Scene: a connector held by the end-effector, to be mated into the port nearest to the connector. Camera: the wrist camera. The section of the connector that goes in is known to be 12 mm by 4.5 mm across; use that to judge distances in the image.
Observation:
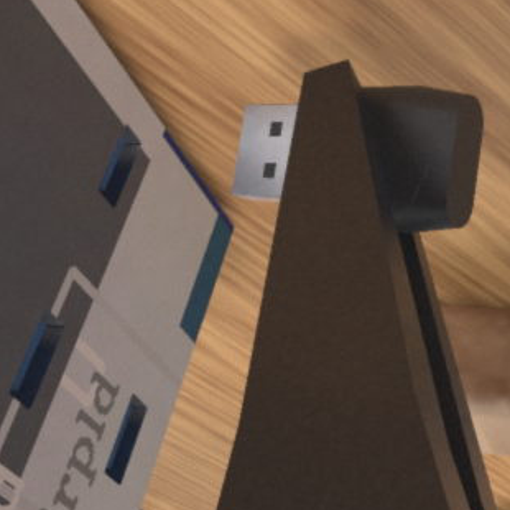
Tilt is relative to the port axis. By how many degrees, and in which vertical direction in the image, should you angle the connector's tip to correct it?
4° down
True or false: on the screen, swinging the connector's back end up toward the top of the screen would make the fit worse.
False
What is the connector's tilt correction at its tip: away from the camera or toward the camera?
The tip needs 10° toward the camera.
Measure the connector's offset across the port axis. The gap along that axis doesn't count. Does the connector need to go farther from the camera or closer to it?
Farther from the camera, by 7.4 mm.
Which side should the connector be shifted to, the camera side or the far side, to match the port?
The far side, 7.4 mm.
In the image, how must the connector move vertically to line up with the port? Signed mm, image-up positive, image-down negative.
-1.1 mm
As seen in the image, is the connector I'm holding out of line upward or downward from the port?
upward
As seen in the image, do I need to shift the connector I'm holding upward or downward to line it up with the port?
downward
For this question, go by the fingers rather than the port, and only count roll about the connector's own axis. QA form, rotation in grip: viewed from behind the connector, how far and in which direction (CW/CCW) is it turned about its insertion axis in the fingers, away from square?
27° CCW
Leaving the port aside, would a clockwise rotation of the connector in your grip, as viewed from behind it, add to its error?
No
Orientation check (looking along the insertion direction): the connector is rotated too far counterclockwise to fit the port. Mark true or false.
True
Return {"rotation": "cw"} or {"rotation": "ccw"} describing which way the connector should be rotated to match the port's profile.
{"rotation": "cw"}
